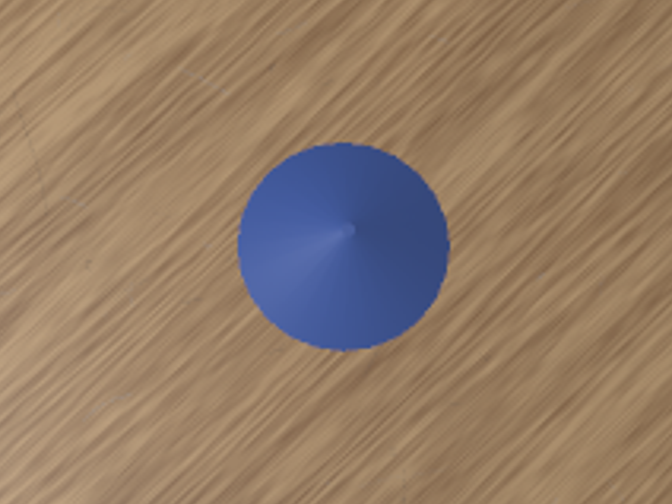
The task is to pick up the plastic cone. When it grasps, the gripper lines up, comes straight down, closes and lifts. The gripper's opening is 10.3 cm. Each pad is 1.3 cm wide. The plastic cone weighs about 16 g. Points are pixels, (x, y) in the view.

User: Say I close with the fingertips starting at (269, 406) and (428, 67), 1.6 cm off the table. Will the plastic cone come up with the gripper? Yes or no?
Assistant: No
